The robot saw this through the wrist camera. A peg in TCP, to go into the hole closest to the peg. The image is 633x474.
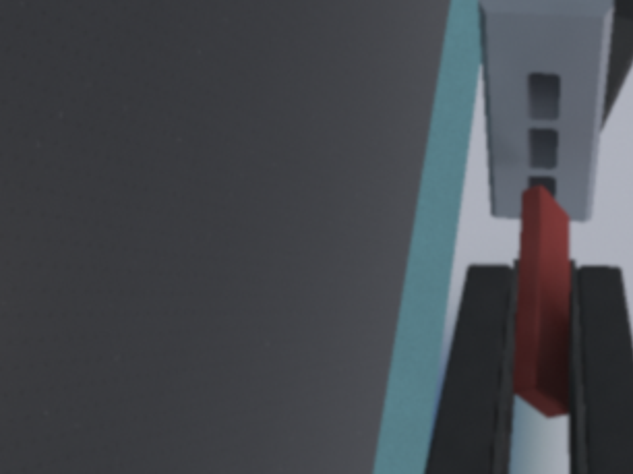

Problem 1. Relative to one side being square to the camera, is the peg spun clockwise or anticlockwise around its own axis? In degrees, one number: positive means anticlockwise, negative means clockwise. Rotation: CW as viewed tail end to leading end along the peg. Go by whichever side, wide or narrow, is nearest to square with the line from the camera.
27
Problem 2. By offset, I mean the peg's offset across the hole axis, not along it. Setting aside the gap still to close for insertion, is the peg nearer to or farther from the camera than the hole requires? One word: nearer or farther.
farther
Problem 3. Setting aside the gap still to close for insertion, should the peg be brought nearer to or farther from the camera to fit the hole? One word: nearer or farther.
nearer
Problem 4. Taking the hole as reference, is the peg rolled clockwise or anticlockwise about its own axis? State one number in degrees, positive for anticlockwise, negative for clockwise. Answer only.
27
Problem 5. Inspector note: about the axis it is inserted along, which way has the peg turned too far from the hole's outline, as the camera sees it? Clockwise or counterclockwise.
counterclockwise
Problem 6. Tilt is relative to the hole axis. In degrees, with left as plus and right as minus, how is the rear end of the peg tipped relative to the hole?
-2°
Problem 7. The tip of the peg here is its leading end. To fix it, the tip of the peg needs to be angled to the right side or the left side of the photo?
It needs to be angled to the right side.
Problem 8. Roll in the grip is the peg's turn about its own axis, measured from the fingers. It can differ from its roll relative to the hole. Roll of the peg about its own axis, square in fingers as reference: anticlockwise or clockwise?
Anticlockwise
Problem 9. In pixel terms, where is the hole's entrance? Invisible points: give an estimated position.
x=542, y=149
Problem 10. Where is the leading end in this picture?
x=546, y=202
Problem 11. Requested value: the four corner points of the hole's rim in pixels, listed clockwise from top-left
x=526, y=127, x=558, y=128, x=557, y=169, x=526, y=168
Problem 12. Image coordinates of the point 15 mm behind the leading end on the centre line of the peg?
x=543, y=301
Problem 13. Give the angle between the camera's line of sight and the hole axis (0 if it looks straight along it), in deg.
58
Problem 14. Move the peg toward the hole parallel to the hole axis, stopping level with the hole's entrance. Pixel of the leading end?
x=549, y=156
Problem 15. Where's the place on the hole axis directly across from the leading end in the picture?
x=539, y=195
